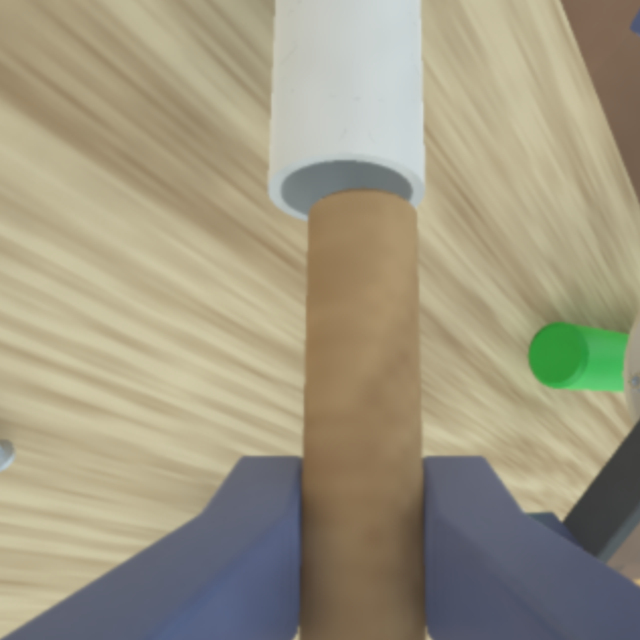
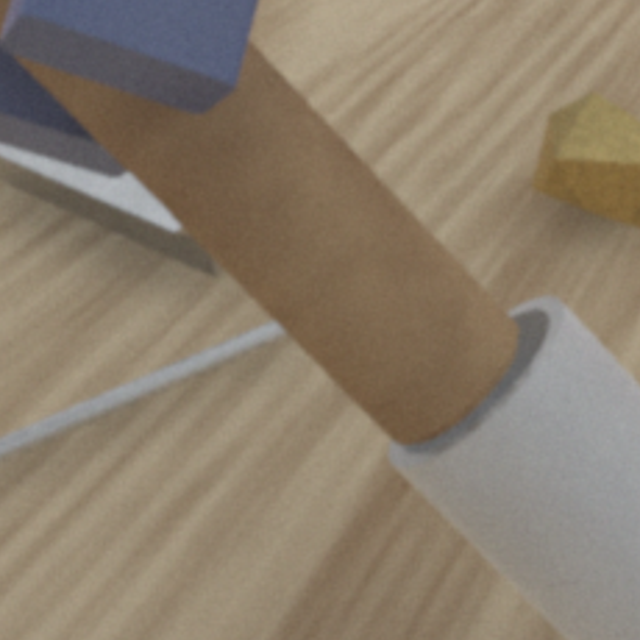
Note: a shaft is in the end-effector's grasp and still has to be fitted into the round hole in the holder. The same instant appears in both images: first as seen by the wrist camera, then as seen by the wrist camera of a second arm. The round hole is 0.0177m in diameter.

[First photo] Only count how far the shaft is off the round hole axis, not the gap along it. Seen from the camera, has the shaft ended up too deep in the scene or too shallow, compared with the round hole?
Too deep
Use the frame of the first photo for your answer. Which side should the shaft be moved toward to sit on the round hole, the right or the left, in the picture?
left
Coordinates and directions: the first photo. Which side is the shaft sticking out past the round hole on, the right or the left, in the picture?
right
